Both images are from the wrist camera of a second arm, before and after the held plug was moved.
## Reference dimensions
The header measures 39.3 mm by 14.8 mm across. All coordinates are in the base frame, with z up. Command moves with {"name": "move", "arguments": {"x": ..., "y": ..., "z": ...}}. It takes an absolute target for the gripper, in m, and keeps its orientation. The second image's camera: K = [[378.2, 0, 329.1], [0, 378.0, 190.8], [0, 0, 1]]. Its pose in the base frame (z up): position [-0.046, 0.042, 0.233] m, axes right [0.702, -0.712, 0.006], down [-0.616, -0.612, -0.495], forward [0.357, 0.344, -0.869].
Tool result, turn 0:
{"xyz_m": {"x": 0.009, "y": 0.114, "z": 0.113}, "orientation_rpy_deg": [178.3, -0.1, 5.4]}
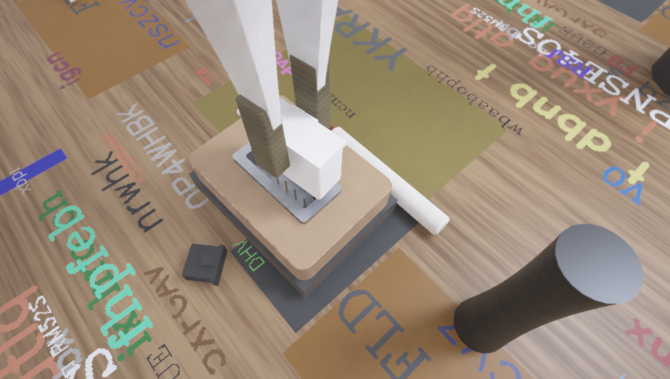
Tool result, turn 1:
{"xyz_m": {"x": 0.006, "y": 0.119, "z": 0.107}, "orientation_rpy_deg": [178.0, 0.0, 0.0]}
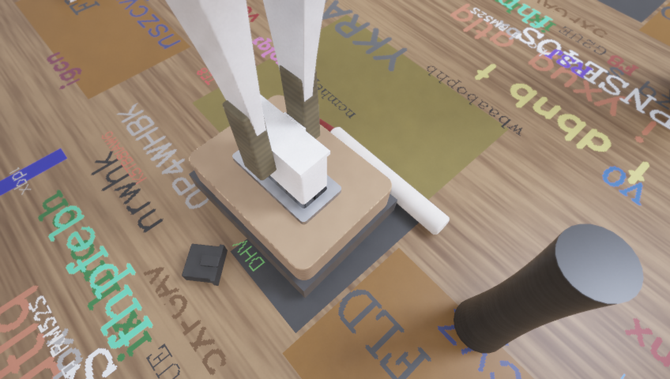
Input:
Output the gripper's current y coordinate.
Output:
0.119 m
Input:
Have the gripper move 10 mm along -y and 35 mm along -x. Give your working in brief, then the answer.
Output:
Now at {"x": 0.006, "y": 0.119, "z": 0.107}
Move by {"x": -0.035, "y": -0.010, "z": 0.000}
x: 0.006 - 0.035 = -0.029
y: 0.119 - 0.010 = 0.109
z: 0.107 + 0.000 = 0.107
=> {"name": "move", "arguments": {"x": -0.029, "y": 0.109, "z": 0.107}}
